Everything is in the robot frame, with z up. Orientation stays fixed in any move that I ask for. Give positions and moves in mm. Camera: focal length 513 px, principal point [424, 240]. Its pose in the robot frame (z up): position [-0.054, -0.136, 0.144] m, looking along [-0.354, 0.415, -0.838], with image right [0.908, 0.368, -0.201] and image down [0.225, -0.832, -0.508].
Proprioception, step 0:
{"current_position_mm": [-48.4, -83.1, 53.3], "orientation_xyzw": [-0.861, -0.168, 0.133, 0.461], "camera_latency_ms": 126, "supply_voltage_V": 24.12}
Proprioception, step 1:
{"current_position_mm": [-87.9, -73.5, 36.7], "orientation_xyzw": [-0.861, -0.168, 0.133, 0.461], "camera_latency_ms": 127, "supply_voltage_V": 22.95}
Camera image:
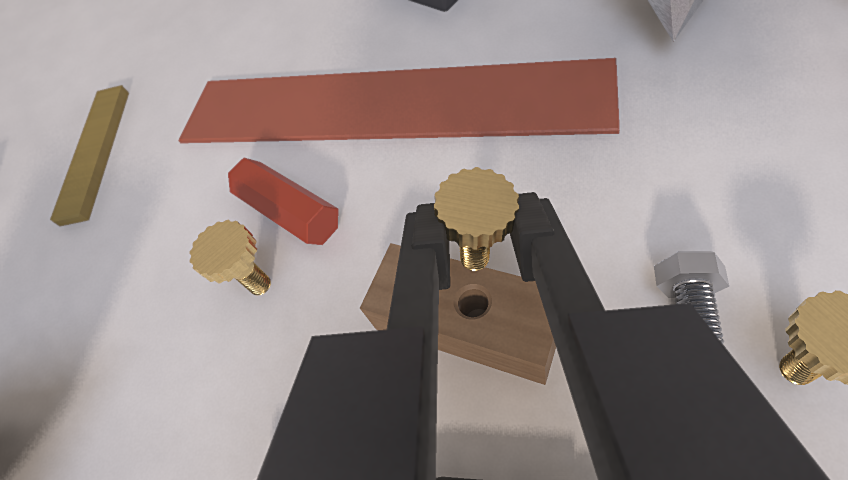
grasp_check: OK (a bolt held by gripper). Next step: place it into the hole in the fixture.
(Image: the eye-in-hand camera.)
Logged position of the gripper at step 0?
[-48.4, -83.1, 53.3]

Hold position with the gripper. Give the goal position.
[-87.9, -73.5, 36.7]

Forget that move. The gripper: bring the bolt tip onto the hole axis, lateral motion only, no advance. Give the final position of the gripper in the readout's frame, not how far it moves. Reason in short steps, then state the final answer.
Now at [-87.9, -73.5, 36.7]
Move by [2.0, -9.6, 0.0]
x: -87.9 + 2.0 = -85.9
y: -73.5 - 9.6 = -83.1
z: 36.7 + 0.0 = 36.7
So: [-85.9, -83.1, 36.7]
